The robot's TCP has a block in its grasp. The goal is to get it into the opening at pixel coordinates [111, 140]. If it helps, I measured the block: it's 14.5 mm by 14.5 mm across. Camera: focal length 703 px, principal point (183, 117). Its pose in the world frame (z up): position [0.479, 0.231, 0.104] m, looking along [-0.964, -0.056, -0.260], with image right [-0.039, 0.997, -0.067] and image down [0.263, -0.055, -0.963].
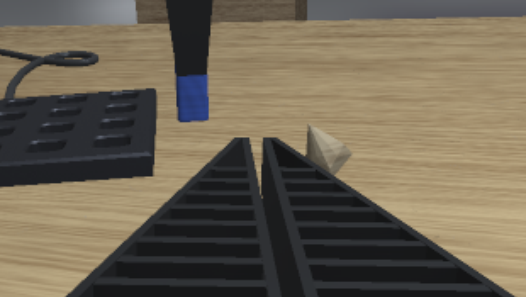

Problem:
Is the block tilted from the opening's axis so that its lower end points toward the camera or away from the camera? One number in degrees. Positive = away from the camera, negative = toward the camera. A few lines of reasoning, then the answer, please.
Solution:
If it were straight, the block would be seen about 75° from end-on
It's seen about 71° from end-on
Its back end leans 75 - 71 = 4° toward the camera, so its lower end points away from the camera
=> 4
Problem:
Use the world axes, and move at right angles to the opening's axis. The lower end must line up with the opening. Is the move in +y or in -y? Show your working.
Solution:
Move right ≈ -38.6 mm, along [-0.10, 0.99, 0.00]
Move away from the camera ≈ -1.4 mm, along [-0.99, -0.10, 0.00]
y: -38.6 × 0.99 + -1.4 × -0.1 = -38.1 mm
=> -y
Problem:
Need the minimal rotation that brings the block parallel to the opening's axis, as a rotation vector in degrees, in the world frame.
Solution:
[1, -4, 0]
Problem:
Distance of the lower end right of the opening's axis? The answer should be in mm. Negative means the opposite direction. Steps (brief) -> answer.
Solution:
Lower end at (193, 116), opening at (111, 140)
Gap along the axis ≈ 8.0 mm
Pushed straight in, it lands at (194, 133)
Its miss has a component of 82.8 px right
Scale that way ≈ 2.14 px/mm
Offset = 82.8 / 2.14 = 38.7 mm
=> 38.7
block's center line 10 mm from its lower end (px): (192, 96)
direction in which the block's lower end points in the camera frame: [0.05, 0.95, 0.32]
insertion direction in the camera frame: [0.07, 0.96, 0.26]
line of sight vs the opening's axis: 73 degrees
